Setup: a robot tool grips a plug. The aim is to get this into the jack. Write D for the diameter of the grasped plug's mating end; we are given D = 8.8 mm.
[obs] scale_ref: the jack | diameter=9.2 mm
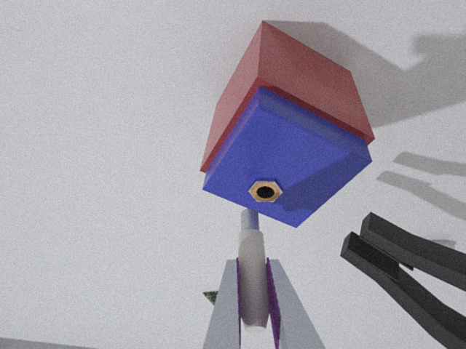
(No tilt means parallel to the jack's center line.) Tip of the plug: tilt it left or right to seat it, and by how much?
Right by 6°
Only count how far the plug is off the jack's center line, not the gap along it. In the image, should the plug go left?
No
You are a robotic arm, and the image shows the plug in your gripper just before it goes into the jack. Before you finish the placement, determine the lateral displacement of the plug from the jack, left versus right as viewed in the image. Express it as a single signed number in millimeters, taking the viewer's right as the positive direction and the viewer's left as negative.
-7.5 mm
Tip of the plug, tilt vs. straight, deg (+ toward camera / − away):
3°
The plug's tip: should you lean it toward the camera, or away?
away
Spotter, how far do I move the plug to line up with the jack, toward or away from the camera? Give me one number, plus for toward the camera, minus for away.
+3.6 mm
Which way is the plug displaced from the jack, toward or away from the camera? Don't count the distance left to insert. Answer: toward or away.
away
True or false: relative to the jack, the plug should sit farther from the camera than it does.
False
